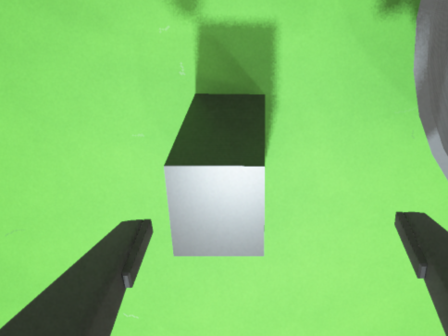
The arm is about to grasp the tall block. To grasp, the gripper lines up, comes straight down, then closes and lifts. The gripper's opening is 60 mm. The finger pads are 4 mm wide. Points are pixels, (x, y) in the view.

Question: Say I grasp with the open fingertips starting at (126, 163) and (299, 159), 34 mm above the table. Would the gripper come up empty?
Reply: No
